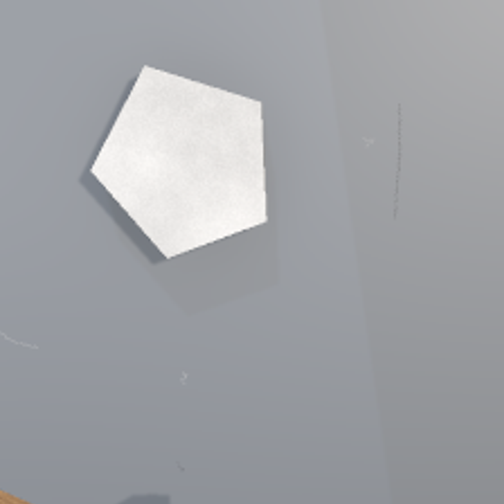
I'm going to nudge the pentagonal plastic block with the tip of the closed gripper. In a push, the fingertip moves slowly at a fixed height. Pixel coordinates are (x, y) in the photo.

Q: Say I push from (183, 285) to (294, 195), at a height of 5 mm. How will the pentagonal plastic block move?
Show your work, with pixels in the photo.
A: In the photo, it goes mostly right.
The center of mass is at (188, 165).
The push's line passes below the center of mass.
Pushing right, below the center of mass, turns it counterclockwise.
Answer: It slides, and turns counterclockwise by about 15° (seen from above).
